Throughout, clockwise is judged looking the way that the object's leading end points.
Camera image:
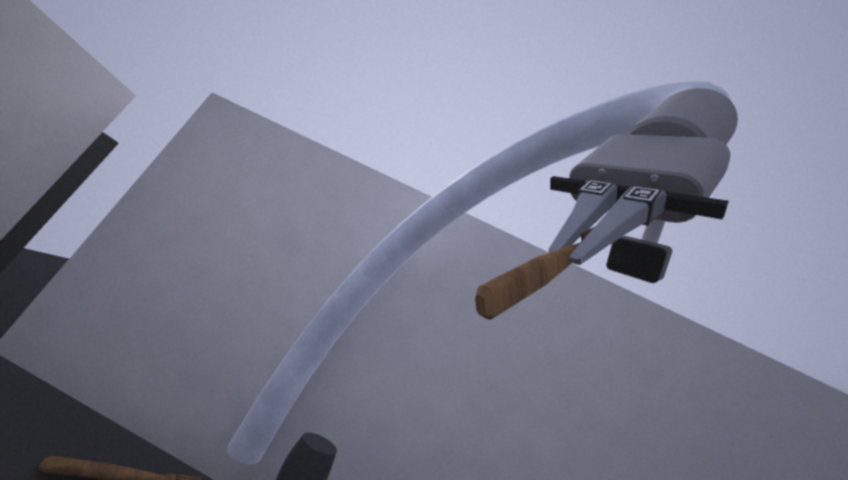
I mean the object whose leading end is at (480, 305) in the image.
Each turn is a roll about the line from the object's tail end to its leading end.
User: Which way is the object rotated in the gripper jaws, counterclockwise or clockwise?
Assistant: clockwise

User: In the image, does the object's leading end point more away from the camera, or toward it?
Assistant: toward
